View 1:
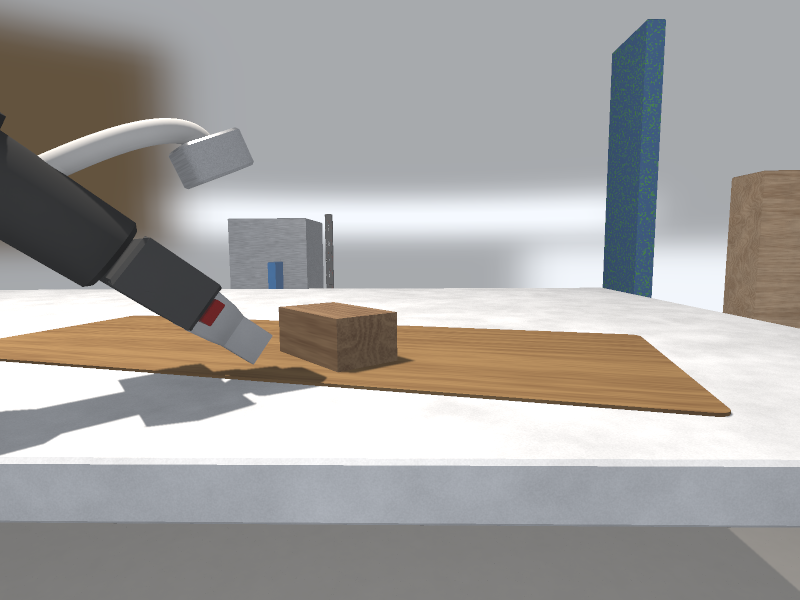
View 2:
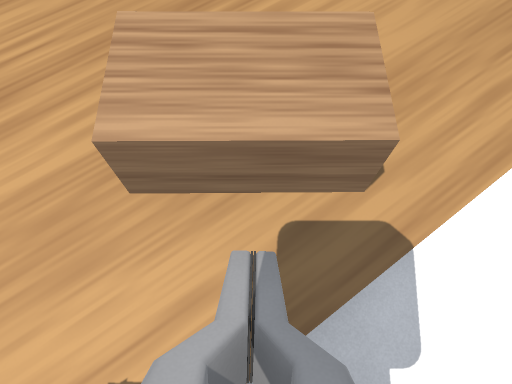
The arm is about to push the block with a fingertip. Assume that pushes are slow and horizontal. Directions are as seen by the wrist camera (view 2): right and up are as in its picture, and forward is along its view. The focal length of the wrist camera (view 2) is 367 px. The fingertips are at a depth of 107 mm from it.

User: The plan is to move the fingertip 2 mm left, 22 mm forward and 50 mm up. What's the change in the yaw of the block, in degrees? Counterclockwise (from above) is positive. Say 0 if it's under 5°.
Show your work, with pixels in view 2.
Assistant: The push goes from (252, 282) to (248, 125).
In view 2, it goes mostly up.
The center of mass is at (247, 106). Projected to the push's height, it's at (247, 112).
The push's line passes through the center of mass.
Pushing up, through the center of mass, slides it with almost no turn.
Answer: 0

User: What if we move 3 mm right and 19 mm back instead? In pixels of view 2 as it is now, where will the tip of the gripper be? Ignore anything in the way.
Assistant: (265, 302)

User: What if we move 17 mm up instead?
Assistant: (252, 223)
